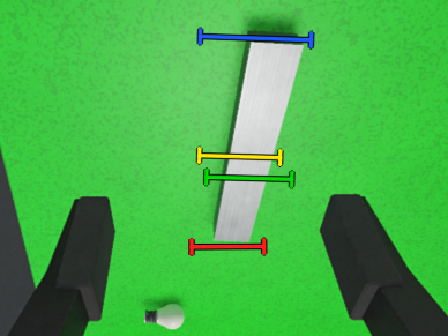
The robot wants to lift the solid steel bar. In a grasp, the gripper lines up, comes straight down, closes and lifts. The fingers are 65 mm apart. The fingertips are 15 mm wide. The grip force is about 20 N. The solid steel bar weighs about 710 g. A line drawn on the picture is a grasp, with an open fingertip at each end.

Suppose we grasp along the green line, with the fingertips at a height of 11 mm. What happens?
It's held firmly, and lifts cleanly.
